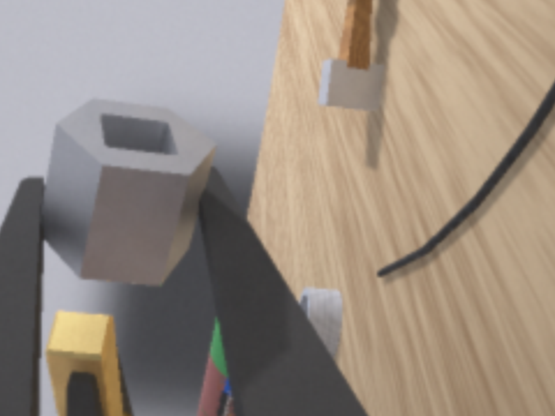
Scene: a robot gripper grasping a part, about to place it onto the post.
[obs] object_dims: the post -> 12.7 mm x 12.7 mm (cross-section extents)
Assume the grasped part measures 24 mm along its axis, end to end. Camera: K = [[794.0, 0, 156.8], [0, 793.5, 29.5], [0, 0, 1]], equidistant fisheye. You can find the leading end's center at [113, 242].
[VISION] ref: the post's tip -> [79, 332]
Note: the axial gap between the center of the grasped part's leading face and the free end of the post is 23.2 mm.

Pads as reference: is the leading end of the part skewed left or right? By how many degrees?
13.9° left
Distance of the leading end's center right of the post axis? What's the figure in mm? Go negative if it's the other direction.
+8.9
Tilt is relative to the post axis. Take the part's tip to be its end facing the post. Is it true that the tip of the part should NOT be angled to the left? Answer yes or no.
yes
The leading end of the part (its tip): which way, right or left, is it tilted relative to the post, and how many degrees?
Left, 14.4°
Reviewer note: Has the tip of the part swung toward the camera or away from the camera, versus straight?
The tip has swung 7.2° toward the camera.
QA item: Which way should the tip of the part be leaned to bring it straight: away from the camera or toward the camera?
The tip should be leaned 7.2° away from the camera.
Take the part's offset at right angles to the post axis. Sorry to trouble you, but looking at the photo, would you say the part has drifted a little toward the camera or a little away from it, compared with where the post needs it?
away
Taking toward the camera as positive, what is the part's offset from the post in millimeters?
-2.0 mm
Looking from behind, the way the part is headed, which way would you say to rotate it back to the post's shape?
Clockwise.
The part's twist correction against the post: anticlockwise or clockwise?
The twist correction is clockwise.
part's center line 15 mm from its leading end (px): [128, 176]
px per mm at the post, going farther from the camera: 3.6
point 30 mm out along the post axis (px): [64, 227]
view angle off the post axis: 40.8°
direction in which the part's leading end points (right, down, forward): [-0.20, 0.93, 0.32]
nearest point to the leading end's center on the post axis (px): [68, 254]
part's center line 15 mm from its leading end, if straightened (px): [109, 182]
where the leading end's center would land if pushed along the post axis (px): [120, 321]
